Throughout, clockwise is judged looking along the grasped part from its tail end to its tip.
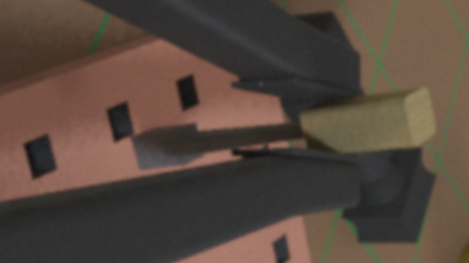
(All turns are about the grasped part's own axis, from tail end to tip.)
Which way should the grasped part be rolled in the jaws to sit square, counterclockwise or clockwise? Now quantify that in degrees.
19 deg clockwise
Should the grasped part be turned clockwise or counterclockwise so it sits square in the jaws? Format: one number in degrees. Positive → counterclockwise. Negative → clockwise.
-19
